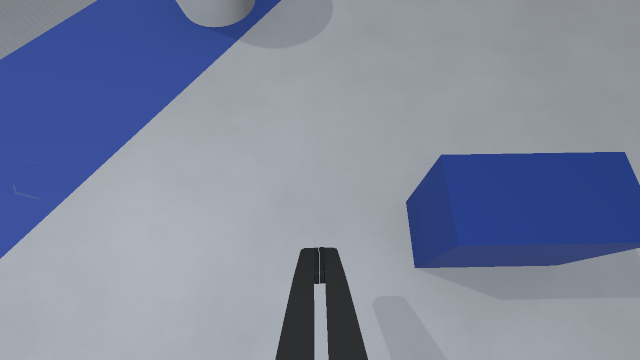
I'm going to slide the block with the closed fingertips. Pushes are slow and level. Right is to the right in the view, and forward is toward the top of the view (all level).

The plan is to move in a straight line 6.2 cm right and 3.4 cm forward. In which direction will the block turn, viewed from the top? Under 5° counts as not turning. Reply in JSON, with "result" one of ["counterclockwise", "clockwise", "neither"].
{"result": "clockwise"}

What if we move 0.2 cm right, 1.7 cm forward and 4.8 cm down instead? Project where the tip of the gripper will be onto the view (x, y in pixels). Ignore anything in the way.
(322, 238)

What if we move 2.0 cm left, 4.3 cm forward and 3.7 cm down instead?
(283, 187)

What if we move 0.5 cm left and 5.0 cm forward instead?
(308, 143)

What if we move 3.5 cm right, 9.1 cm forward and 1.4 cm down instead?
(381, 91)
